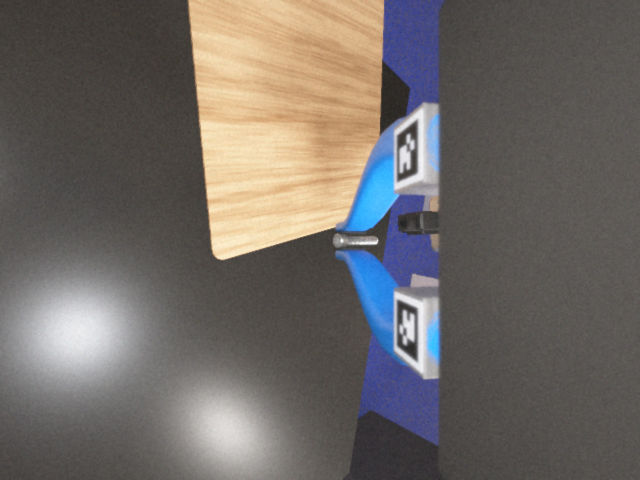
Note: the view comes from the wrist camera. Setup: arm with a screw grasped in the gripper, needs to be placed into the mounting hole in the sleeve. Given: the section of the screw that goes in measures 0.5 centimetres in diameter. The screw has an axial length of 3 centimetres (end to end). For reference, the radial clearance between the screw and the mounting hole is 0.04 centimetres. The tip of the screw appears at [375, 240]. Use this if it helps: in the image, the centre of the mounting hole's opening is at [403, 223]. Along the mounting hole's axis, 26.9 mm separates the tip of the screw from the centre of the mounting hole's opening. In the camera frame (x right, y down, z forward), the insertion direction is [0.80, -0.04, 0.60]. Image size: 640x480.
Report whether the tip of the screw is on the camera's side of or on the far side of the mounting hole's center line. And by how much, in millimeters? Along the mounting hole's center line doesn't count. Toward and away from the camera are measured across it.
Camera's side, 1 mm
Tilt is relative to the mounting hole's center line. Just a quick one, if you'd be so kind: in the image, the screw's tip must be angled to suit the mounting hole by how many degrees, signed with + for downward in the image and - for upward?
-2.0°
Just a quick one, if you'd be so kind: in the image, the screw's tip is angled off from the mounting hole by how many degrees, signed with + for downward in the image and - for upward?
+2.0°
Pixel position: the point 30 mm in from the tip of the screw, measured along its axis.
[337, 240]
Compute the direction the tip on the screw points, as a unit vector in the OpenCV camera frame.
[0.79, 0.00, 0.61]
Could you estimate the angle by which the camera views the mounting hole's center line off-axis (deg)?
38.8°
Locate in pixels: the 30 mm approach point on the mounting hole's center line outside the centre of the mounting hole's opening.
[370, 223]
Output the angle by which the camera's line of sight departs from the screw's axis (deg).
42.5°
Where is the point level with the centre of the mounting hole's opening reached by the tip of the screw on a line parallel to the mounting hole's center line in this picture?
[404, 239]
